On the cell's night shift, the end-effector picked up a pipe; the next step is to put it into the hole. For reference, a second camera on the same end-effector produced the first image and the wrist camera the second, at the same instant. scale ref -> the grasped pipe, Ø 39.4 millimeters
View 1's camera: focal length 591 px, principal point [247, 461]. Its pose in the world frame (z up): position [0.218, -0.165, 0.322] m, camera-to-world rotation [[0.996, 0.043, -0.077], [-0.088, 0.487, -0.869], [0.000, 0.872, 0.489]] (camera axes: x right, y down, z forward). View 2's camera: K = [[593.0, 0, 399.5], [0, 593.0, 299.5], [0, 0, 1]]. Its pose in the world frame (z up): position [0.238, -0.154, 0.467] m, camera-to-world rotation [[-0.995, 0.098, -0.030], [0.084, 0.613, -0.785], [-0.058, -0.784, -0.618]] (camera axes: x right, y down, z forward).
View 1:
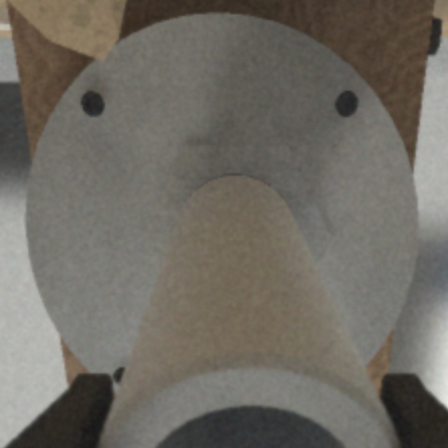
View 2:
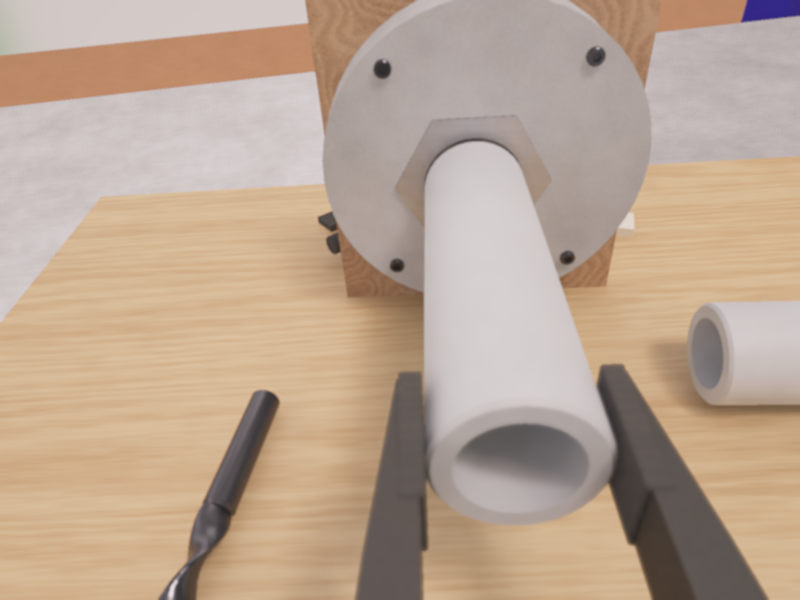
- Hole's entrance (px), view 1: [236, 240]
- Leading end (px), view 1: [235, 242]
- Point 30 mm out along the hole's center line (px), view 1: [234, 257]
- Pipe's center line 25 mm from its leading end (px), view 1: [237, 262]
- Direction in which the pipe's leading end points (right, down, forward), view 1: [-0.03, -0.55, 0.84]
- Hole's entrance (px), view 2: [473, 184]
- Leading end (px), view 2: [474, 189]
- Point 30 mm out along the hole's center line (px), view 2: [480, 222]
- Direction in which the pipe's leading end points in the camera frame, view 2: [0.04, -0.57, 0.82]
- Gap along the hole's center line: 4.3 mm
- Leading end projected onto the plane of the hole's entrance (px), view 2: [473, 184]
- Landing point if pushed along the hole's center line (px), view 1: [236, 240]
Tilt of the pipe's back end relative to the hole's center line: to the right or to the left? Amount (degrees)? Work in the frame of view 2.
Left, 1°
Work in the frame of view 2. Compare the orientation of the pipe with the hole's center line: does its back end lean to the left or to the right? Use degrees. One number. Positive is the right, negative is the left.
-1
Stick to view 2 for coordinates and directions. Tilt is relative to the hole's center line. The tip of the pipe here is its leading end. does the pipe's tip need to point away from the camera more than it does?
no
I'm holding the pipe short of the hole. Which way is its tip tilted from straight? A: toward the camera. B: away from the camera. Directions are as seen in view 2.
B
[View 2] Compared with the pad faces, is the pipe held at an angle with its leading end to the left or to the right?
Right
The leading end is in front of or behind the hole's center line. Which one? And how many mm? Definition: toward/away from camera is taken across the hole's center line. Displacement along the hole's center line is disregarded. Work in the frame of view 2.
Behind, 0.1 mm
